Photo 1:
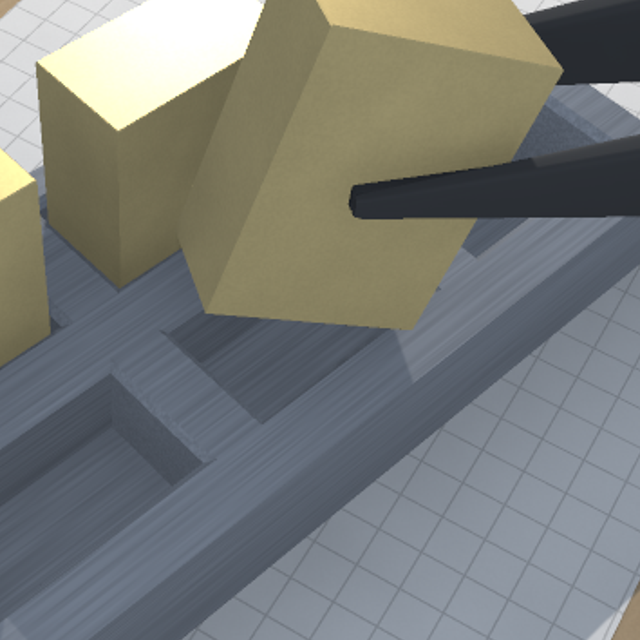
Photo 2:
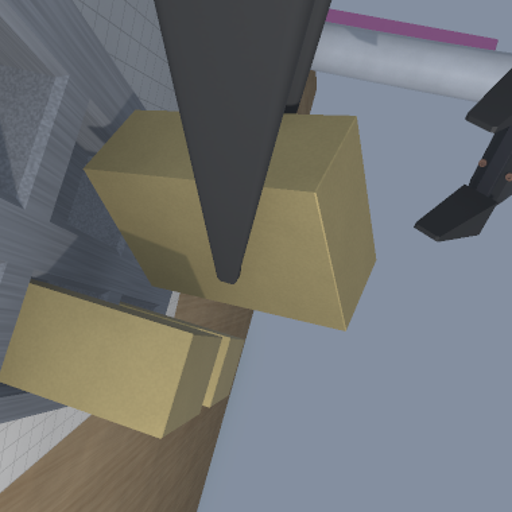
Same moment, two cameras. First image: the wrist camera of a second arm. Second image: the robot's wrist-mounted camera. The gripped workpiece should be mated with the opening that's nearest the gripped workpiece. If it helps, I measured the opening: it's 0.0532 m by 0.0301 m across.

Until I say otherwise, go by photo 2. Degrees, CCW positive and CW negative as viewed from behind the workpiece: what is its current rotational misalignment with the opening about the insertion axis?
-29°
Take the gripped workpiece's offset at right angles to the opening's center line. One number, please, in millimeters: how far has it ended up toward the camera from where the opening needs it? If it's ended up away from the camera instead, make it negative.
-3.0 mm
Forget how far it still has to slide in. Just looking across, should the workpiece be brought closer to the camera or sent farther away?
closer
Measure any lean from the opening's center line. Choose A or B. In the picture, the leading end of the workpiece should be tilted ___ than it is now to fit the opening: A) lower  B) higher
B
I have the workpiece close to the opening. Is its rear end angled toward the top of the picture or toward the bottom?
Top
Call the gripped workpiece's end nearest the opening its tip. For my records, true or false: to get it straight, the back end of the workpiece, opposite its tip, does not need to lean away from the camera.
False
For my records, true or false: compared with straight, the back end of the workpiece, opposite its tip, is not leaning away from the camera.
True
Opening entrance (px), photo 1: [301, 307]
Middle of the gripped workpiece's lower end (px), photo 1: [293, 281]
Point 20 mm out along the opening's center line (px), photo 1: [311, 249]
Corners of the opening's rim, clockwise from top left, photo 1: [168, 328], [336, 212], [429, 288], [262, 414]
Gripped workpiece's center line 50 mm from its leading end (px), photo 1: [388, 86]
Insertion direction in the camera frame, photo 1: [-0.05, 0.55, 0.83]
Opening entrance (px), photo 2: [108, 189]
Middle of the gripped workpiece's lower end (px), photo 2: [143, 203]
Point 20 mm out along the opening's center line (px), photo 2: [168, 205]
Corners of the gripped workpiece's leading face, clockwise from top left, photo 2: [134, 109], [189, 229], [151, 286], [82, 168]
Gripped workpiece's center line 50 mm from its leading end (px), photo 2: [289, 223]
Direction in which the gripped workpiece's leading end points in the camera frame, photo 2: [-0.84, -0.17, 0.52]
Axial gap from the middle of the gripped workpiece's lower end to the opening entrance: 11.1 mm
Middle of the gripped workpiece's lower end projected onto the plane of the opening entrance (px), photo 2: [110, 194]
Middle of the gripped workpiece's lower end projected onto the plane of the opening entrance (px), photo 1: [289, 313]
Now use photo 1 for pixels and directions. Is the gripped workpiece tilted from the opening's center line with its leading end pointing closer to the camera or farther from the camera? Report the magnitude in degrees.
Closer, 15°
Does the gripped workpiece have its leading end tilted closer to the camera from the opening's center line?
Yes
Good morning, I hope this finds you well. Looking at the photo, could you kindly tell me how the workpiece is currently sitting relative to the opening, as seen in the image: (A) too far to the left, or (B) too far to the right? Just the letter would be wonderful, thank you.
A
